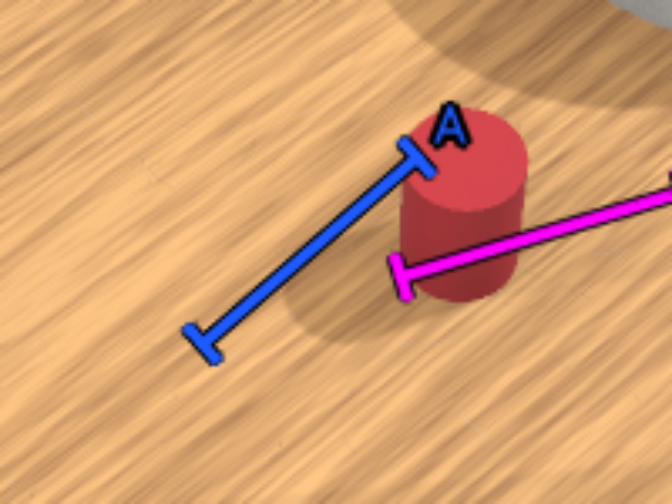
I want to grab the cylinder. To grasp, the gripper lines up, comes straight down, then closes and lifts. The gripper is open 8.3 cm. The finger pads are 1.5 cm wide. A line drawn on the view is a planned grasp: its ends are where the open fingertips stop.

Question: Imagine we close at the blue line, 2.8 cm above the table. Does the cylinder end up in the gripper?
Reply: No.
